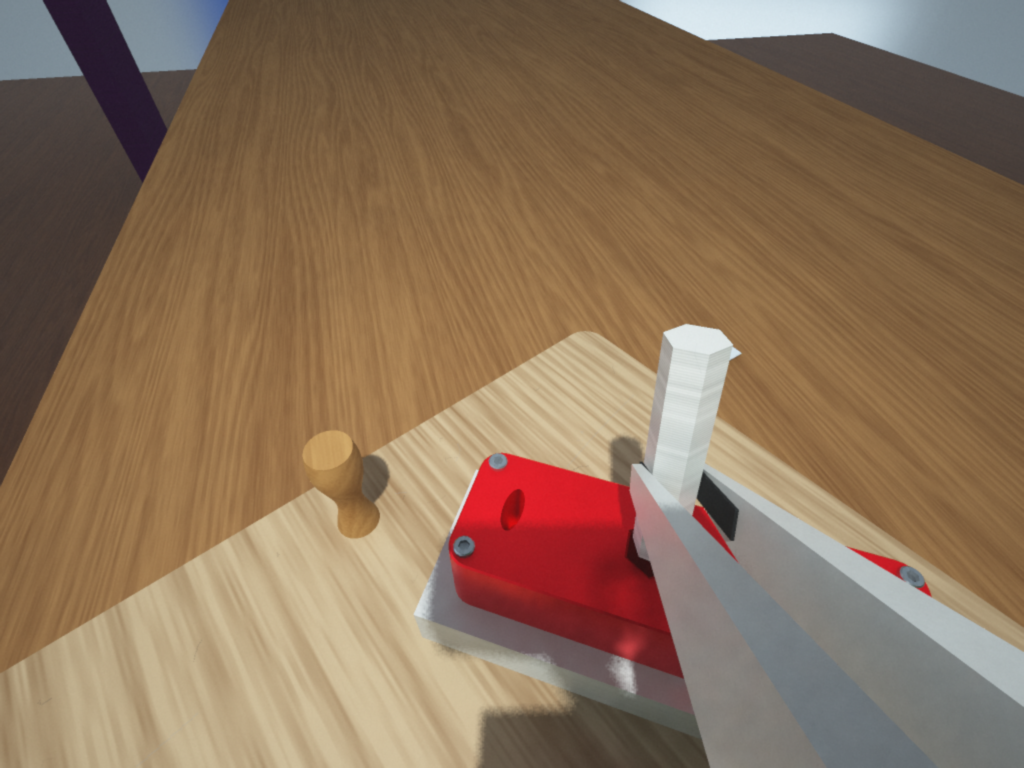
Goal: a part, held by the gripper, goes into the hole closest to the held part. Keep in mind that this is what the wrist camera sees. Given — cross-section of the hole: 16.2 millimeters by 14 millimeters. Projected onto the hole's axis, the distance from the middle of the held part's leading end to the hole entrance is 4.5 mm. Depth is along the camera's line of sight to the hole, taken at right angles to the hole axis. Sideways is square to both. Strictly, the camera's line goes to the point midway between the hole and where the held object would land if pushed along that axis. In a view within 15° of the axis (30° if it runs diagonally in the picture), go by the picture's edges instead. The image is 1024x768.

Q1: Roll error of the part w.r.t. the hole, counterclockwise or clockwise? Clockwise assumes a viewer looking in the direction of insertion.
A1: counterclockwise

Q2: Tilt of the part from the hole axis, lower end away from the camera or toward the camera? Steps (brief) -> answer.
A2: If it were straight, the part would be seen about 30° from end-on
It's seen about 41° from end-on
Its upper end leans 41 - 30 = 11° away from the camera, so its lower end points toward the camera
=> toward

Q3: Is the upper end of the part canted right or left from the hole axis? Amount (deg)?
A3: left, 11 degrees

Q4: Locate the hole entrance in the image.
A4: (652, 550)

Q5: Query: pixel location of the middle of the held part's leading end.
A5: (657, 545)

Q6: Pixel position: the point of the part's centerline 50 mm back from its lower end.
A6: (684, 403)

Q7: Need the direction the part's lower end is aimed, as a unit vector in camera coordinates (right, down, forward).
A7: [0.04, 0.84, 0.54]

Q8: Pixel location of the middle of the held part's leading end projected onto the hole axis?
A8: (656, 544)

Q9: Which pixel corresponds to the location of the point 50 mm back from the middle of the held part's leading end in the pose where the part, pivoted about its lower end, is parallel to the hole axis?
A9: (714, 444)
